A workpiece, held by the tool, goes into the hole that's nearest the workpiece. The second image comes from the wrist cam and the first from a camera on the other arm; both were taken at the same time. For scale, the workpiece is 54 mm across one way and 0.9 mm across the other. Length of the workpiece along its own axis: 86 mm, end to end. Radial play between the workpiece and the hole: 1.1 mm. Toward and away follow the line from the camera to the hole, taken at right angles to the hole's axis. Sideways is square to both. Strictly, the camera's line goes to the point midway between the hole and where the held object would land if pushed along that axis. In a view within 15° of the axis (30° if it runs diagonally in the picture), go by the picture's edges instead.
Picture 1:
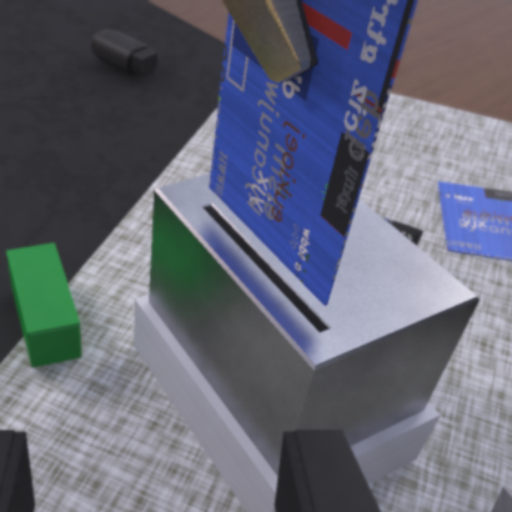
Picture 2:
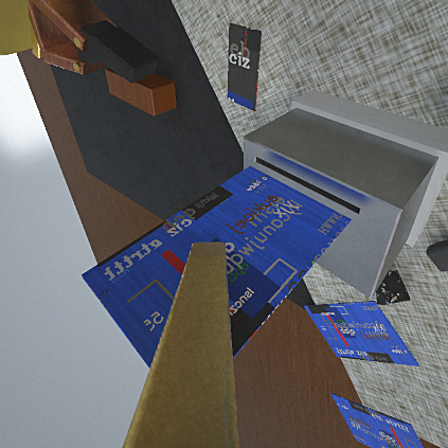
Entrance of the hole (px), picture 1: [260, 261]
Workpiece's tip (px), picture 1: [262, 241]
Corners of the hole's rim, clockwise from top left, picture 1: [202, 206], [211, 203], [329, 327], [320, 331]
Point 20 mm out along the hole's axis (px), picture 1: [272, 202]
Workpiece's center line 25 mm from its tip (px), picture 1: [277, 162]
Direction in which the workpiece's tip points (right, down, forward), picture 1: [-0.04, 0.71, 0.70]
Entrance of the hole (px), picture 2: [301, 182]
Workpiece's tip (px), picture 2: [295, 190]
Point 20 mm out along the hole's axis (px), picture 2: [275, 203]
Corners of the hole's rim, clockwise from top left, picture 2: [255, 156], [359, 208], [358, 214], [255, 161]
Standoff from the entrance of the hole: 6.3 mm
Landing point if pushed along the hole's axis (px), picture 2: [303, 183]
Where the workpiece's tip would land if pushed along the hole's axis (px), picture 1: [259, 259]
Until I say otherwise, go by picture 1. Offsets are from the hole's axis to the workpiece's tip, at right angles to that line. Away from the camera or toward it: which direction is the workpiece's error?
Away from the camera.
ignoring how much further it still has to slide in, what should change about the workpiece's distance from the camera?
make it closer
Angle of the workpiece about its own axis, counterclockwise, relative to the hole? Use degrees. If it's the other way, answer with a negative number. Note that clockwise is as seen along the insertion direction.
0
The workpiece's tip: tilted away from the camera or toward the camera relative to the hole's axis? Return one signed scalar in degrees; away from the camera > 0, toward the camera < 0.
0
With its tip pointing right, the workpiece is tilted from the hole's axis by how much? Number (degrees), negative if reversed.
0
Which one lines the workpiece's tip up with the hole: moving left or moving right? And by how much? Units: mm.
Right, 0.5 mm
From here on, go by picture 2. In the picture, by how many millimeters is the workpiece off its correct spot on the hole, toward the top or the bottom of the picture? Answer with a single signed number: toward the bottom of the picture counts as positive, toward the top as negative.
+0.9 mm
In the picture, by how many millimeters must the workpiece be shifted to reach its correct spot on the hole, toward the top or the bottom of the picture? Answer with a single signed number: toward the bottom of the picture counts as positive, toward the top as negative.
-0.9 mm
